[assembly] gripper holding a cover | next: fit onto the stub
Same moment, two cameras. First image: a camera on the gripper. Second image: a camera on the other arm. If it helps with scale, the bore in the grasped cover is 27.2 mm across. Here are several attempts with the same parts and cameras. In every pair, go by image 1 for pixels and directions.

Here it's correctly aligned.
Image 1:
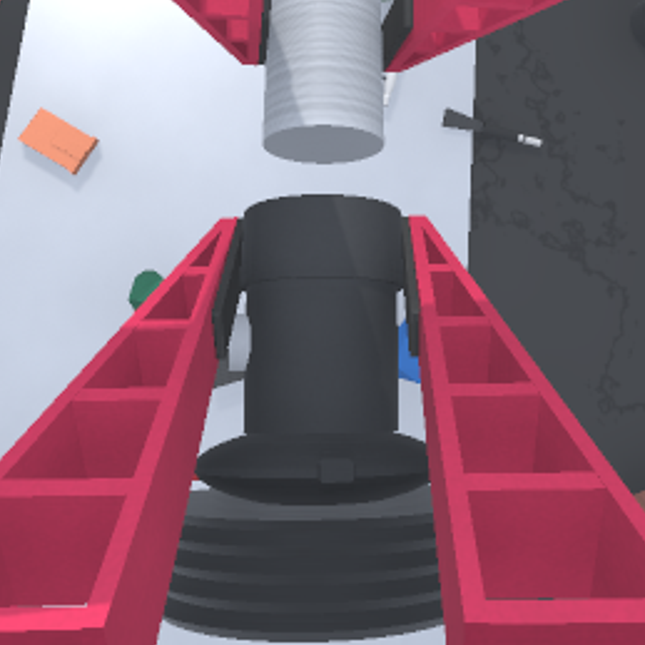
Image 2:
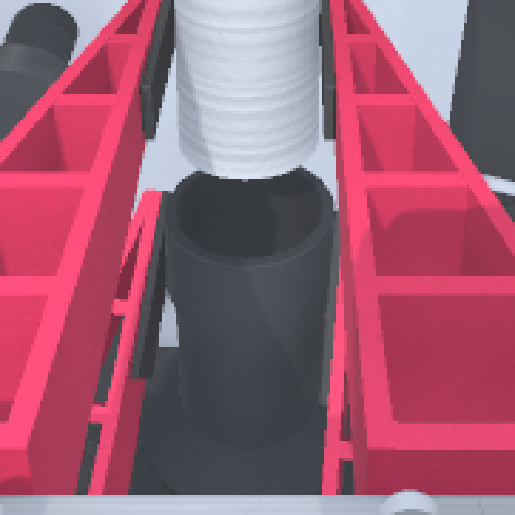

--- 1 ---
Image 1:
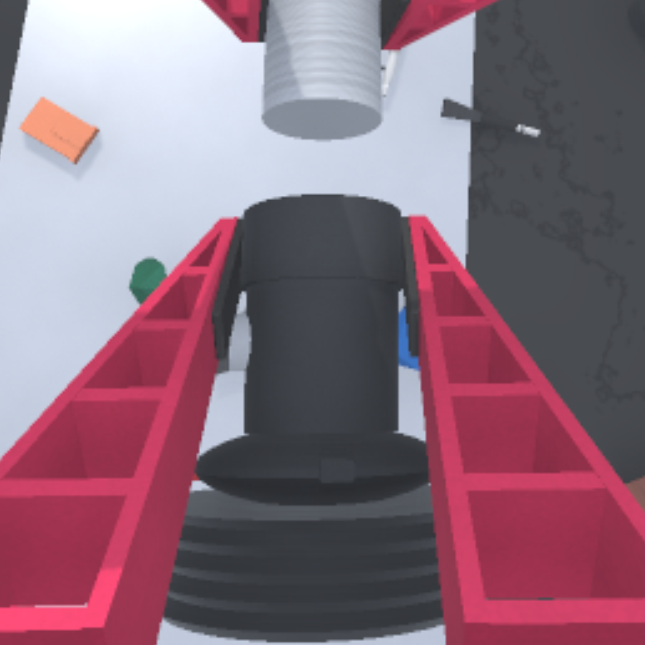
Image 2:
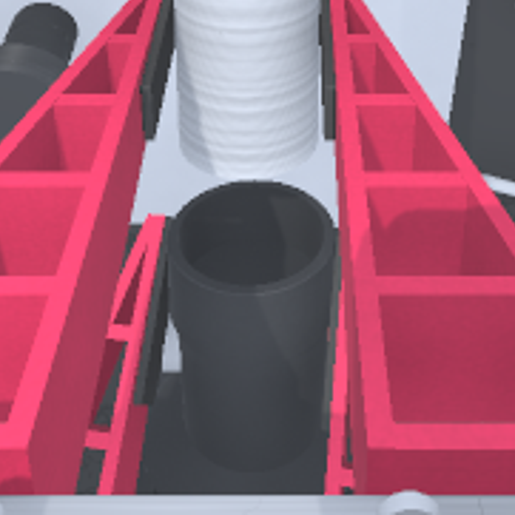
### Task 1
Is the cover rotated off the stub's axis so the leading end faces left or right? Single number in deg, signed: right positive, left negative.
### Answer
0
